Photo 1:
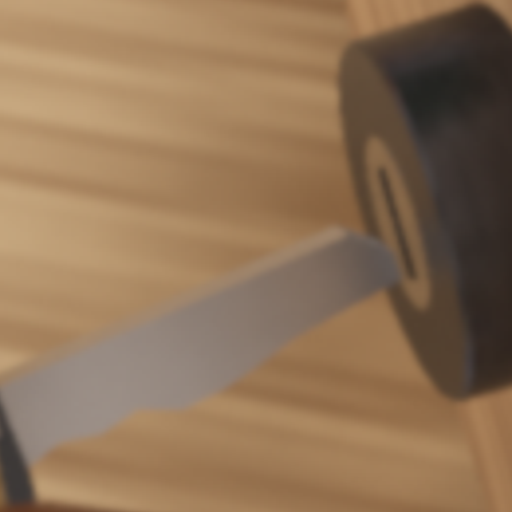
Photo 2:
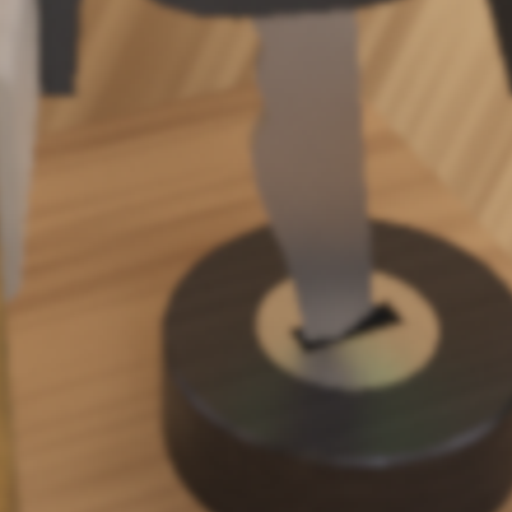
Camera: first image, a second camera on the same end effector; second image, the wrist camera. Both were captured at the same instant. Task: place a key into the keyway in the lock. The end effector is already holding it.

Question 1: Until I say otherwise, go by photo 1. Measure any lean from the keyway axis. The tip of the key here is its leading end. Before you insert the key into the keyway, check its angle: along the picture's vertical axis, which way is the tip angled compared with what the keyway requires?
Up

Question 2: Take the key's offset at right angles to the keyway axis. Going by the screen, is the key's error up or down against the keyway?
The error is down on the screen.

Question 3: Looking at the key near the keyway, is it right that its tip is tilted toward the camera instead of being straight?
No

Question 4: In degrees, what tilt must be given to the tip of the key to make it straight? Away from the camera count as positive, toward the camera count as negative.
-4°

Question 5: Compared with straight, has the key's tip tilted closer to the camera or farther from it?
Farther from the camera.
